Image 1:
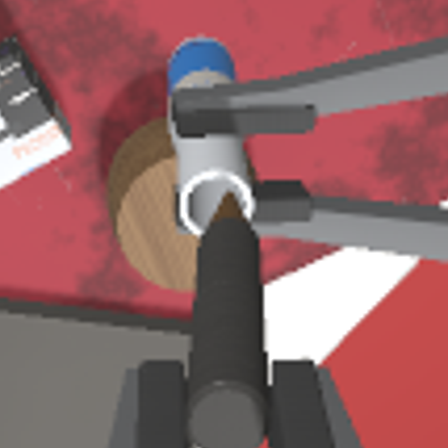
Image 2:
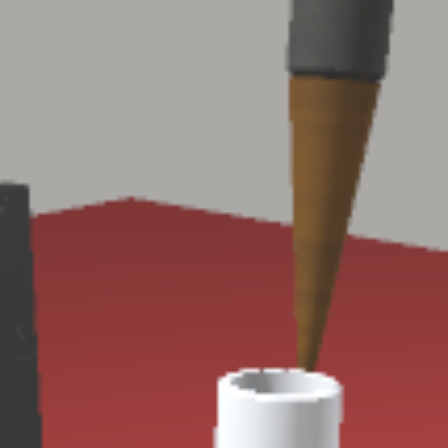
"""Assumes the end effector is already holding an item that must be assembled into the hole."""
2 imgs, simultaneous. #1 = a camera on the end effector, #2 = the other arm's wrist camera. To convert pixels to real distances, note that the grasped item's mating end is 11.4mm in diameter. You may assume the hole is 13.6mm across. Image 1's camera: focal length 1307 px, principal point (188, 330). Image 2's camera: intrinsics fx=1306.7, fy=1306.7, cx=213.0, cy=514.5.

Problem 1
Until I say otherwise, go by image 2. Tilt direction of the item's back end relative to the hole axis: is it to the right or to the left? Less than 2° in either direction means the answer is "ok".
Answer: Right

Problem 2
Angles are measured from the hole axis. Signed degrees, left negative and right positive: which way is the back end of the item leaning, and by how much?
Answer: +3.0°

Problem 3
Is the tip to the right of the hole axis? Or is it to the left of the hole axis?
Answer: Right

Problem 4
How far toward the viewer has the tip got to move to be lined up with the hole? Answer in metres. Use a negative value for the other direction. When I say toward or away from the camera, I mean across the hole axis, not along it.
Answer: -0.0027

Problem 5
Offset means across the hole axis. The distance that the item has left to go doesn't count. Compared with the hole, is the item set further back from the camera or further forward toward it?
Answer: Further forward
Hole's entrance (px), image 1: (216, 205)
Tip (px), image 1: (229, 195)
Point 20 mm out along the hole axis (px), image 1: (219, 237)
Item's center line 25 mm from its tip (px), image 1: (229, 229)
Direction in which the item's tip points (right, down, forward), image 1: [0.03, -0.37, 0.93]
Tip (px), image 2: (306, 370)
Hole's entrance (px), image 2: (279, 382)
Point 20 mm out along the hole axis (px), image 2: (285, 229)
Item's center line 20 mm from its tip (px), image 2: (321, 213)
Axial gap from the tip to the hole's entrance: 0.0024 m
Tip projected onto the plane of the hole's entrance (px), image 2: (305, 388)
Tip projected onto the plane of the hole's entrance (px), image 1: (229, 191)
